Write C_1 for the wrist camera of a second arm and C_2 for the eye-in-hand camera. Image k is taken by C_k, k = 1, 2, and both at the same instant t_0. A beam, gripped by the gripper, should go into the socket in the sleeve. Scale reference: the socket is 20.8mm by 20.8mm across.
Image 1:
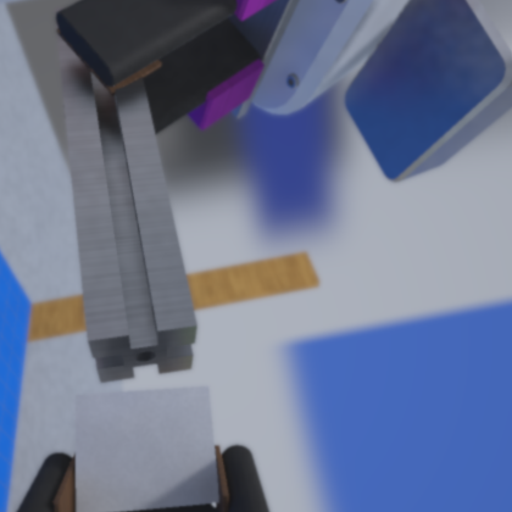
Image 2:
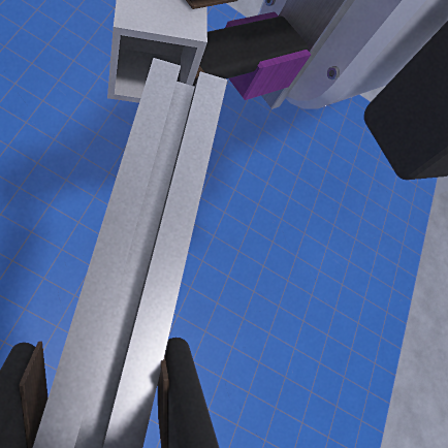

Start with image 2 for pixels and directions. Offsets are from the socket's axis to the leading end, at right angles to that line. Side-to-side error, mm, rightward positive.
9 mm

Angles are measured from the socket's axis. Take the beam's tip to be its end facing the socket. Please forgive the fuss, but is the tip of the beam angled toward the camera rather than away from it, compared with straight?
Yes

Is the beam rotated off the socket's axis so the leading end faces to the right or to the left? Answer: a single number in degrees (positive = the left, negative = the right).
-11

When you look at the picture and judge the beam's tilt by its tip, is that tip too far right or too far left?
The tip is too far right.

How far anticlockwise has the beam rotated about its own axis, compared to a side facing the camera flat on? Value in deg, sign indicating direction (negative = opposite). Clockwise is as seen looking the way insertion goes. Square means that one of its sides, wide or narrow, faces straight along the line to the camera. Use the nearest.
-2

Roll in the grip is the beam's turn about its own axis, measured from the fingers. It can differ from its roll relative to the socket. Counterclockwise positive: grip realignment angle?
+6°

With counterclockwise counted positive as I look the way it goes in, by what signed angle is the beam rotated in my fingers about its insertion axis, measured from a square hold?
-6°

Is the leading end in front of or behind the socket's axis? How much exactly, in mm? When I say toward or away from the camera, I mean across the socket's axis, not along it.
behind, 1 mm

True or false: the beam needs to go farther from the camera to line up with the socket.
False
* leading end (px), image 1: [145, 356]
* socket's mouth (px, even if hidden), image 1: [144, 400]
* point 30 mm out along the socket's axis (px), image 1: [137, 271]
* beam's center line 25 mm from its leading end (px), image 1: [129, 256]
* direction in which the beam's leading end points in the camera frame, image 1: [0.19, 0.88, -0.44]
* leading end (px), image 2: [182, 94]
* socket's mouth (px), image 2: [152, 72]
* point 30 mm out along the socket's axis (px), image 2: [147, 158]
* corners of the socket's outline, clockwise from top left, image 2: [120, 35], [197, 47], [179, 103], [114, 94]
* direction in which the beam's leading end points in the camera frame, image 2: [0.25, -0.92, 0.30]
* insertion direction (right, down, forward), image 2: [0.06, -0.92, 0.38]
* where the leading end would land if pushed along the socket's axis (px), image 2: [182, 75]
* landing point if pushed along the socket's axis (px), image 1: [147, 393]
